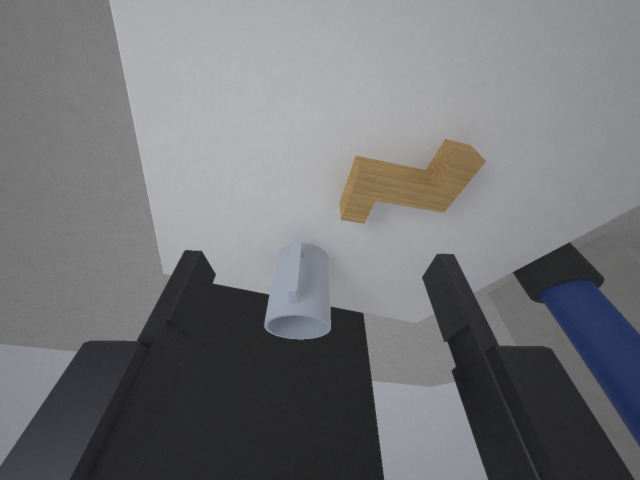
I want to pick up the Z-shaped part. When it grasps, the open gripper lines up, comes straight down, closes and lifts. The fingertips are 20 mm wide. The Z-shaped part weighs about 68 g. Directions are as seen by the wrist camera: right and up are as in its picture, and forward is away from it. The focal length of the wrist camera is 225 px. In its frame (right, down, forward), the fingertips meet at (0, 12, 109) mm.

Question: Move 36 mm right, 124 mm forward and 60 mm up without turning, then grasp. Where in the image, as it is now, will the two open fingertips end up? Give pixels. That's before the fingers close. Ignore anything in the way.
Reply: (303, 192) and (405, 194)

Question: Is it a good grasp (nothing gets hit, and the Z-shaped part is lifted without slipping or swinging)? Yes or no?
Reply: No

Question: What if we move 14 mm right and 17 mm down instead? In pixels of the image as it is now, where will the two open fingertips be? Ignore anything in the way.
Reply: (237, 297) and (457, 300)

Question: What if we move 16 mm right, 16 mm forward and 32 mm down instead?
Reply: (253, 318) and (443, 320)

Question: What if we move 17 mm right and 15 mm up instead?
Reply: (245, 231) and (464, 234)

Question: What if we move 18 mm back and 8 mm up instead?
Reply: (187, 247) and (450, 251)

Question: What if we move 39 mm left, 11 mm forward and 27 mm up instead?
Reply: (145, 209) and (344, 212)

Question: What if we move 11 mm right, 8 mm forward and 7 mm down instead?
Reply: (238, 275) and (442, 278)

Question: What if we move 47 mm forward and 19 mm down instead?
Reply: (242, 283) and (395, 285)

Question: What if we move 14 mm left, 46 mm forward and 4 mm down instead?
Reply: (222, 262) and (376, 264)
